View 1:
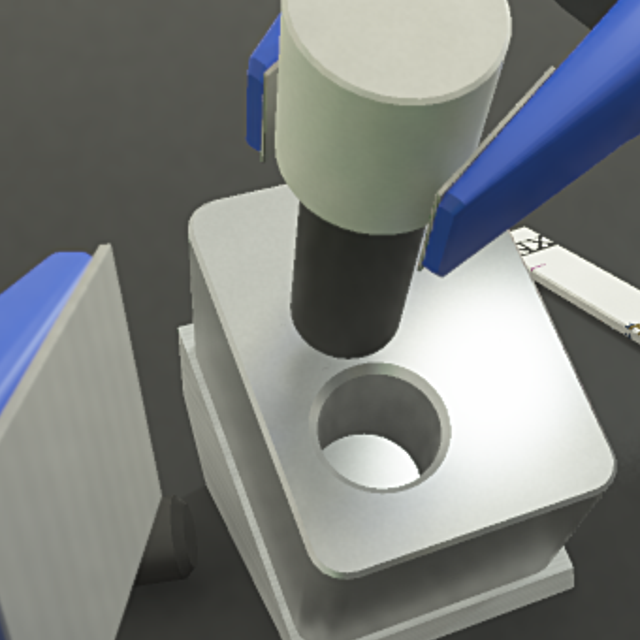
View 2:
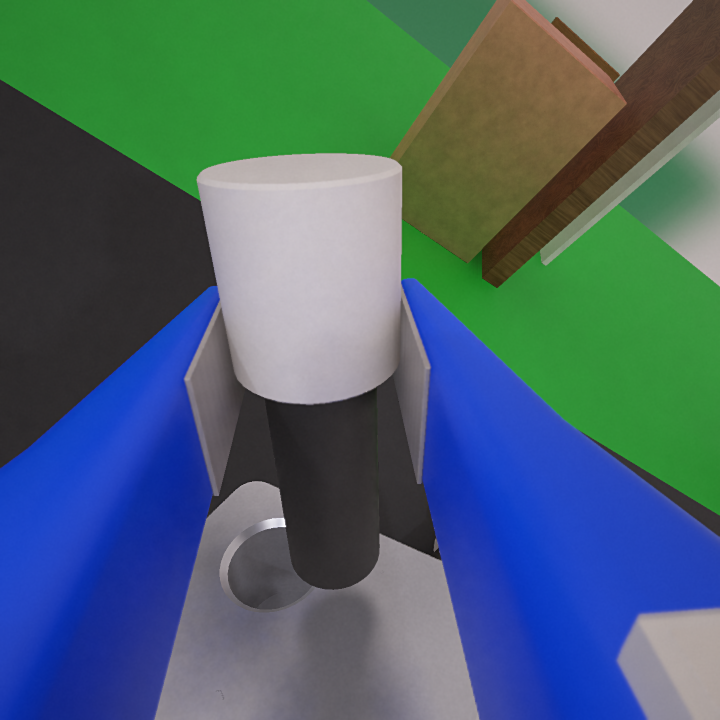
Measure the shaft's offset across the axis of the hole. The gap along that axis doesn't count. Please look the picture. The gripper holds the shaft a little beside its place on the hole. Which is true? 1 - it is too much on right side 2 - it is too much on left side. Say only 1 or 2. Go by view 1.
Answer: 2
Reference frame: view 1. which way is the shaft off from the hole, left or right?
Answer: left
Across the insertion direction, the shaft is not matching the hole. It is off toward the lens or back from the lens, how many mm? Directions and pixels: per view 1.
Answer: Back from the lens, 12.6 mm.
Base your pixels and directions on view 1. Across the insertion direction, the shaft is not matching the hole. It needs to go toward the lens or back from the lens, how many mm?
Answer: Toward the lens, 12.6 mm.
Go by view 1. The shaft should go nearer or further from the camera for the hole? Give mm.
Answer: Nearer, 12.6 mm.
